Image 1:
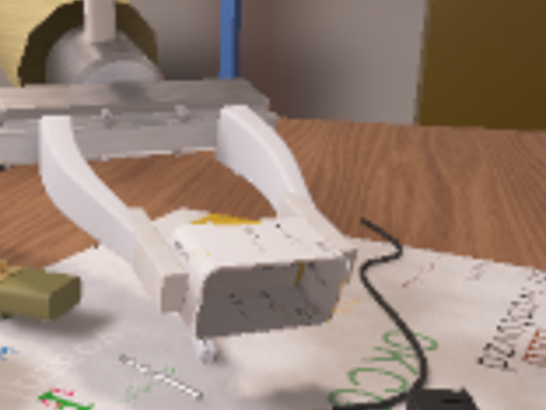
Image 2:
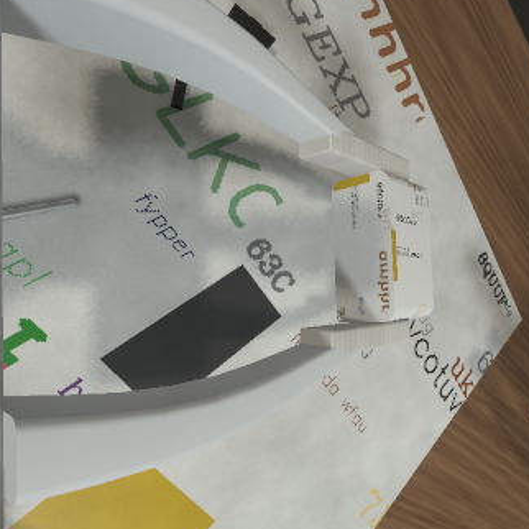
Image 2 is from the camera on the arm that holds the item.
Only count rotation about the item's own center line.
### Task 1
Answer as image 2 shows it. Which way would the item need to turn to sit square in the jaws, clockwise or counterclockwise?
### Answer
clockwise

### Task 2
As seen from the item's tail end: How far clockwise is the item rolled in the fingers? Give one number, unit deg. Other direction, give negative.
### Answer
-3

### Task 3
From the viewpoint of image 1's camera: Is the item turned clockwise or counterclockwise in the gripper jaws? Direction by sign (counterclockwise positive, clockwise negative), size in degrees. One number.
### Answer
-3
